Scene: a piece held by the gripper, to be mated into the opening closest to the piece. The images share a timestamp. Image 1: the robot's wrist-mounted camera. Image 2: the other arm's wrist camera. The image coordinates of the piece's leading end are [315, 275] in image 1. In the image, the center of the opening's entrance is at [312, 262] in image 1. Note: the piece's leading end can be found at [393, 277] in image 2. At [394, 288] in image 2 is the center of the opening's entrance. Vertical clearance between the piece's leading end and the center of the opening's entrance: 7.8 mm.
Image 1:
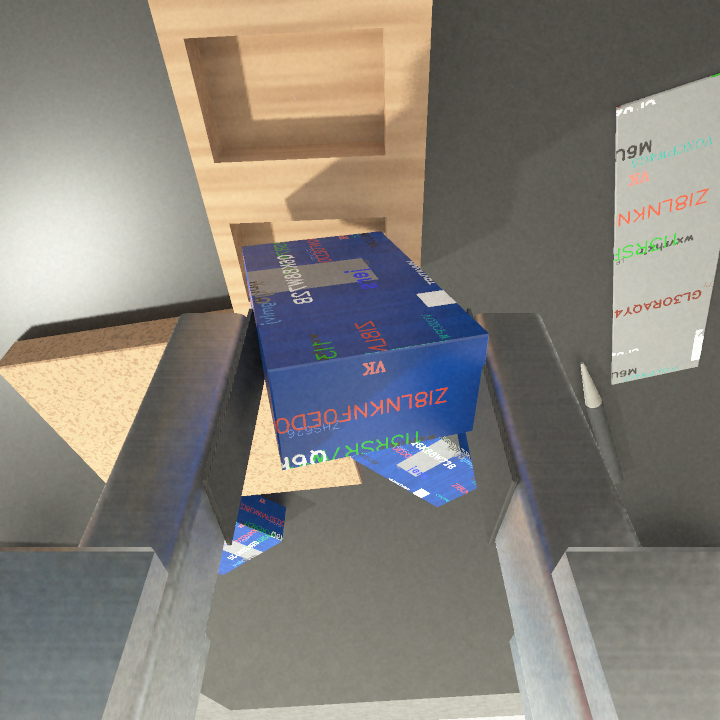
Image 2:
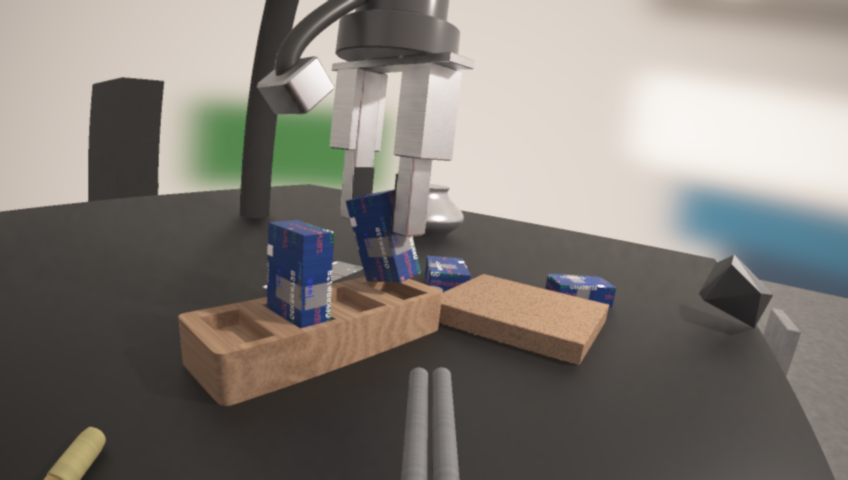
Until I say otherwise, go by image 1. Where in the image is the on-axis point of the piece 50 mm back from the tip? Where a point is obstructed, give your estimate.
[366, 370]
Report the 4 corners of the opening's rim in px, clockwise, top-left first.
[229, 223], [386, 217], [386, 296], [248, 302]
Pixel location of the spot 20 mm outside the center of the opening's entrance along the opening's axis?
[307, 304]
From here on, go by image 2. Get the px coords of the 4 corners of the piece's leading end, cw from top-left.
[366, 281], [386, 272], [421, 272], [400, 282]
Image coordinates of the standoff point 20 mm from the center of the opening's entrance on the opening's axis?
[396, 261]
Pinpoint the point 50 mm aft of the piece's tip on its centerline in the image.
[376, 209]
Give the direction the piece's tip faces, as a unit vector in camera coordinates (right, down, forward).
[0.23, 0.96, 0.16]
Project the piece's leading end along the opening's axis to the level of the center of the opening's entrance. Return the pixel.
[392, 287]
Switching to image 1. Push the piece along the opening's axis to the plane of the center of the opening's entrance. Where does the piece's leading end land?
[317, 260]
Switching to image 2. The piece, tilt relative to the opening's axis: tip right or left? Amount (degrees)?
right, 19°
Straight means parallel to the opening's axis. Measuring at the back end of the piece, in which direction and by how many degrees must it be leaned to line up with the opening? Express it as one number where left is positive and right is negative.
-19°
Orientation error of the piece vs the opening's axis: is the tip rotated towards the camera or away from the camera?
towards
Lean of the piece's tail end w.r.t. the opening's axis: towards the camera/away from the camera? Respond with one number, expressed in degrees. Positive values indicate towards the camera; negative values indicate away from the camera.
-3
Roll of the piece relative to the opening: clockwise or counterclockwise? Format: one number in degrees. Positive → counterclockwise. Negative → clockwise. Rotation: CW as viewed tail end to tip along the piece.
-3
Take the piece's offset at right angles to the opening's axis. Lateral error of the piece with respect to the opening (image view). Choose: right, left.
Left
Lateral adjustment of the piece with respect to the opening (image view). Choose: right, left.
Right
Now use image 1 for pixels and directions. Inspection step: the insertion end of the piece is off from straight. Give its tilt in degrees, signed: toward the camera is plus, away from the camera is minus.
-14°
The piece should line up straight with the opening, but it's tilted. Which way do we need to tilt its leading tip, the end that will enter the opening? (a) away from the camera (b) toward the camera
b
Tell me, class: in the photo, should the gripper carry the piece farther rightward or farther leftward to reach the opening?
It should carry it farther leftward.
